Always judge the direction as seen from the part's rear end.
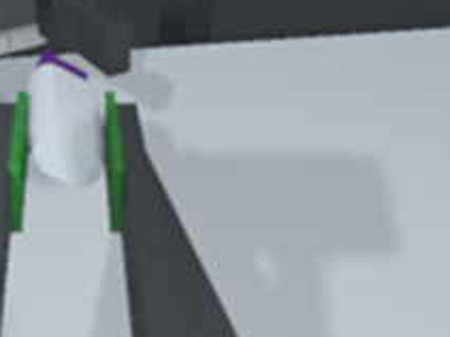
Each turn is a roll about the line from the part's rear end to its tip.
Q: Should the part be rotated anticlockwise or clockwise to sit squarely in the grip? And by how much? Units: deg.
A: Anticlockwise, 30°
